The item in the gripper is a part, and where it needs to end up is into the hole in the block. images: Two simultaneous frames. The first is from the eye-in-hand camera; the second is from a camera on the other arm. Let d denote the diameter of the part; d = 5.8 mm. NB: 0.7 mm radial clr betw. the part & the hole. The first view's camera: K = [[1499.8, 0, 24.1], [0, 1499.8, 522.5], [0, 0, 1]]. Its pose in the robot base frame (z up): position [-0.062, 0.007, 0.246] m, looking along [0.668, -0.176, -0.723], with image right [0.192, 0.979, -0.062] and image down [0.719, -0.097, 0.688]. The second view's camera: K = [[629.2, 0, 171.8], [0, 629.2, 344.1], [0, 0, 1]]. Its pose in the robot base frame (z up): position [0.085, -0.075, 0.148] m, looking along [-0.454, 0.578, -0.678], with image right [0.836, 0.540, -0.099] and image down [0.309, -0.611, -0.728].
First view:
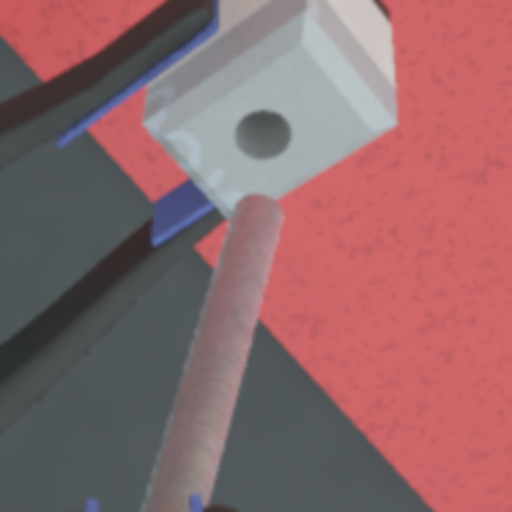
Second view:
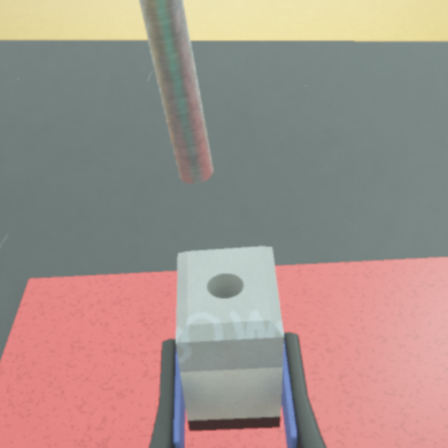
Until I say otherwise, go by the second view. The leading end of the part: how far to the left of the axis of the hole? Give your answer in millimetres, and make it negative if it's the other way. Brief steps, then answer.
Leading end at (196, 172), hole at (225, 285)
Gap along the axis ≈ 24.0 mm
Pushed straight in, it lands at (205, 277)
Its miss has a component of 19.2 px left
Scale that way ≈ 5.12 px/mm
Offset = 19.2 / 5.12 = 3.8 mm
Final answer: 3.8

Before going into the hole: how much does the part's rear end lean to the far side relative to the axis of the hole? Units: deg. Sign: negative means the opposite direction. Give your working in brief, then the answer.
If it were straight, the part would be seen about 57° from end-on
It's seen about 51° from end-on
Its rear end leans 57 - 51 = 6° to the near side, so its leading end points to the far side
Final answer: -6

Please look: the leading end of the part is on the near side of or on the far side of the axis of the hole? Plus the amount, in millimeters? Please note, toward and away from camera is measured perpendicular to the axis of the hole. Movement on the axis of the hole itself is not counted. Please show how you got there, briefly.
The second view: leading end at (196, 172), hole at (225, 285)
The first view: leading end at (257, 215), hole at (262, 135)
Let g be the gap along the axis, d the offset away from the second view's camera, and s the offset to the right in the second view
s ≈ -3.7 mm
In the second view it looks 19.4 mm out along the axis: 0.73 g + 0.68 d + 0.01 s = 19.4
In the first view it looks 8.8 mm out along the axis: 0.53 g - 0.54 d + 0.66 s = 8.8
Solving: g = 24.0 mm, d = 2.8 mm
Final answer: far side, 2.8 mm

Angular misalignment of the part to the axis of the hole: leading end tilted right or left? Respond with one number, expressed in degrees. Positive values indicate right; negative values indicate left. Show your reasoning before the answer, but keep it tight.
Leading end at (196, 172)
20 mm back along its center line: (173, 62)
If it were straight, that would be at (185, 53)
The difference has a component of 12.5 px left
At about 6.91 px/mm, that's 12.5 / 6.91 = 1.8 mm
Its rear end leans asin(1.8 / 20) = 5° that way, so its leading end points right
Final answer: 5

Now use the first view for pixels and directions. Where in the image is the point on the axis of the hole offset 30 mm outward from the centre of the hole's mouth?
(257, 280)

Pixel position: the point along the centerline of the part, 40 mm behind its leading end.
(189, 454)

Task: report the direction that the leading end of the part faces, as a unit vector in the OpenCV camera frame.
[0.26, -0.71, 0.65]

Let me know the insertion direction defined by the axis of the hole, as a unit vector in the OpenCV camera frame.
[0.13, -0.72, 0.68]

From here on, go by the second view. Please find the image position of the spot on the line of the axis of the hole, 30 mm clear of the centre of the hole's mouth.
(217, 147)

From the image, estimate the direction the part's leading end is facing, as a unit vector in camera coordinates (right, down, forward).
[0.19, 0.57, 0.80]

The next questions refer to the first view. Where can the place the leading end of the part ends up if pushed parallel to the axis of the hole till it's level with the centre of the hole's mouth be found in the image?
(262, 102)

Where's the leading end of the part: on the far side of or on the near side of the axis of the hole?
near side

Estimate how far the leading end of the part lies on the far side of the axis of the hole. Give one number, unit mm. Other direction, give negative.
-4.6
